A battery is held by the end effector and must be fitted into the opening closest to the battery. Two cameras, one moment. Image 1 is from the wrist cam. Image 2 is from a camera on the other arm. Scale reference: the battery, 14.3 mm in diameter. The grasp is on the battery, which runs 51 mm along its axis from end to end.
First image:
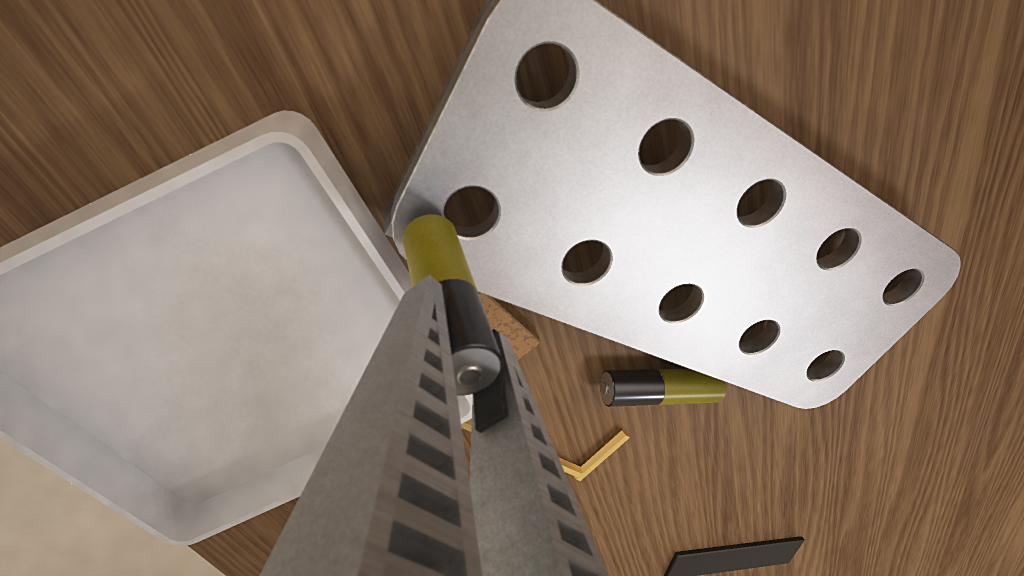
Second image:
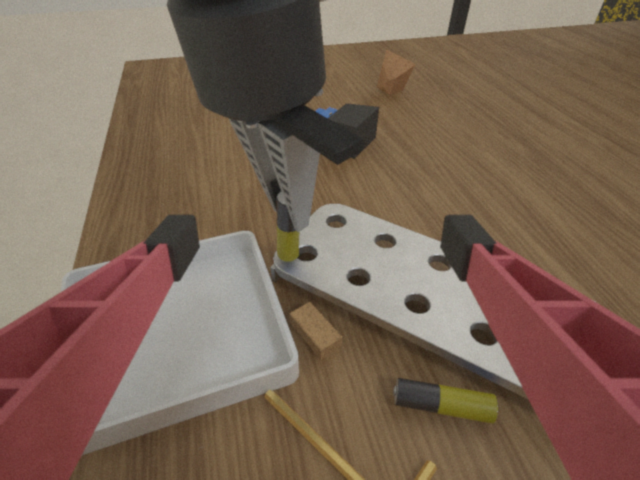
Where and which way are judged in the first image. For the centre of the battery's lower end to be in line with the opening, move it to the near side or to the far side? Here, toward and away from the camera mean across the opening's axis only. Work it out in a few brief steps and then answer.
The first image: tip at x=429, y=237, opening at x=471, y=213
The second image: tip at x=288, y=253, opening at x=306, y=253
Let g be the gap along the axis, d the offset away from the first image's camera, and s the offset to the right in the first image
s ≈ -12.5 mm
In the first image it looks 2.4 mm out along the axis: 0.45 g + 0.89 d + 0.08 s = 2.4
In the second image it looks -0.1 mm out along the axis: 0.71 g - 0.7 d + 0.06 s = -0.1
Solving: g = 3.1 mm, d = 2.2 mm
Answer: near side

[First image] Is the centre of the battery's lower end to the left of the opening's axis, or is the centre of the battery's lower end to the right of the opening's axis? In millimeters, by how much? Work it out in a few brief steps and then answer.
Tip at x=429, y=237, opening at x=471, y=213
Gap along the axis ≈ 3.2 mm
Pushed straight in, it lands at x=428, y=231
Its miss has a component of 46.2 px left
Scale that way ≈ 3.7 px/mm
Offset = 46.2 / 3.7 = 12.5 mm
Answer: 12.5 mm left

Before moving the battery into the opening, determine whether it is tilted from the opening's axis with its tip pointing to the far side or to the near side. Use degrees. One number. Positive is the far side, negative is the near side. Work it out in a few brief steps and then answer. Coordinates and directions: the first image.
Tip at x=429, y=237
50 mm back along its center line: x=468, y=372
If it were straight, that would be at x=450, y=358
The difference has a component of 19.3 px to the far side
At about 3.87 px/mm, that's 19.3 / 3.87 = 5.0 mm
Its tail end leans asin(5.0 / 50) = 6° that way, so its tip points to the near side
Answer: -6
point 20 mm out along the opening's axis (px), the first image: x=483, y=249
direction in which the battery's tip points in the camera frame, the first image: [-0.27, -0.60, 0.75]
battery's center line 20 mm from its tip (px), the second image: x=288, y=233
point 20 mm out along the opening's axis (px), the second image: x=306, y=230
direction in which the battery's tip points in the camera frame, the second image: [-0.07, 0.66, 0.74]
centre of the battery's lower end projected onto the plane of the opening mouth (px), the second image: x=288, y=256
